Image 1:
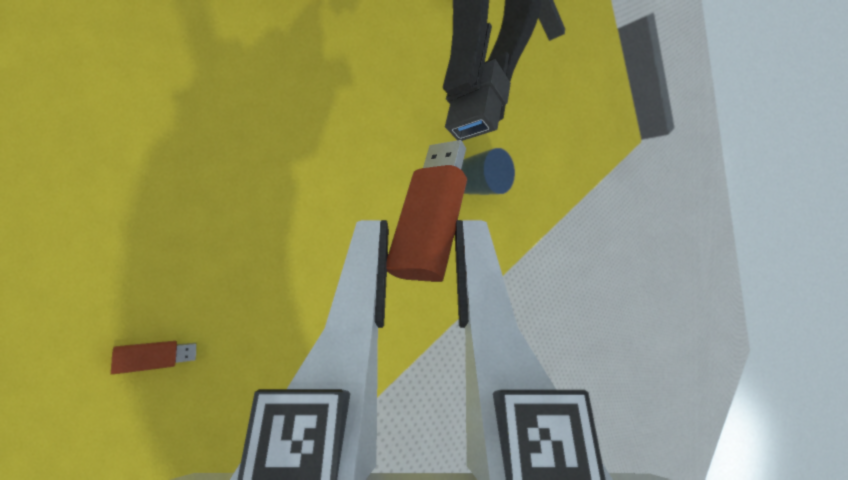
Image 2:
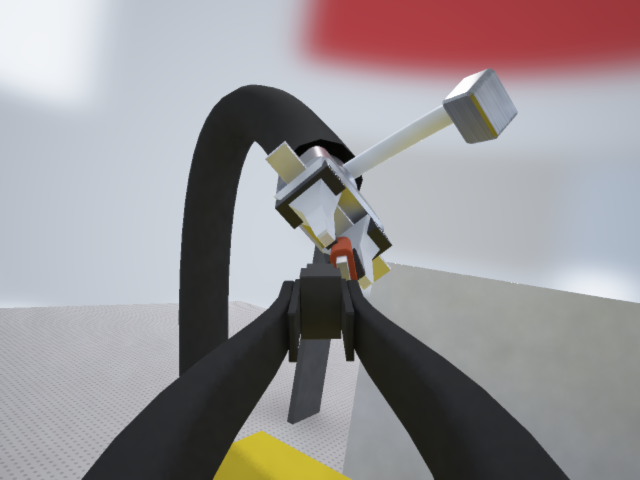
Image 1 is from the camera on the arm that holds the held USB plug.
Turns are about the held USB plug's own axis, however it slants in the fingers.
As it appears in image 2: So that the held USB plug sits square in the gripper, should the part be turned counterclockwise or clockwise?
counterclockwise
